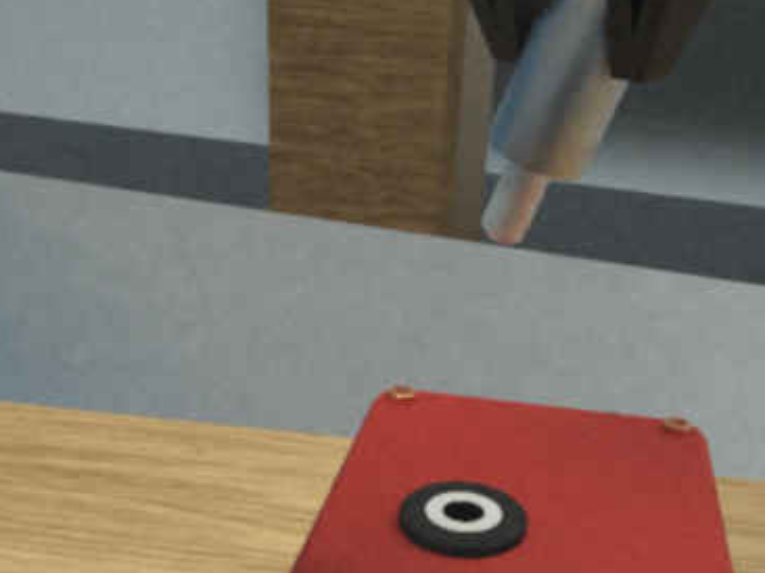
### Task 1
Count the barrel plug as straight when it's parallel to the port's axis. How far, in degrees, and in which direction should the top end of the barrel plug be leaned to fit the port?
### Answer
17.5° to the left
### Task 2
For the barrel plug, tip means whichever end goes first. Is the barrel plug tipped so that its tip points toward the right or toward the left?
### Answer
Its tip points toward the left.
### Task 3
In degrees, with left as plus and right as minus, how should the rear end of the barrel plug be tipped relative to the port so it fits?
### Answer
+17.5°
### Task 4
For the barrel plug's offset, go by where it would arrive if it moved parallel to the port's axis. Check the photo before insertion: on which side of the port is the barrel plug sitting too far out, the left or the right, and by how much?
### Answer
The right, 1.3 mm
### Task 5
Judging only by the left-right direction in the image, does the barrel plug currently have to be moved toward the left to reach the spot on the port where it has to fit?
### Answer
Yes
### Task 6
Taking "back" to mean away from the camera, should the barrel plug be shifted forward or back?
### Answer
back
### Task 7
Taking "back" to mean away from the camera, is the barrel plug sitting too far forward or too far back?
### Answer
too far forward
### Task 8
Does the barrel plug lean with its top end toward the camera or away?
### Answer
toward
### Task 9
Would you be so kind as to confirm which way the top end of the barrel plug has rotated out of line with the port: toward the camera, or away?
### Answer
Toward
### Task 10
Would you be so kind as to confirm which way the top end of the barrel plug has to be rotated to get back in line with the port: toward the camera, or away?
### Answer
Away
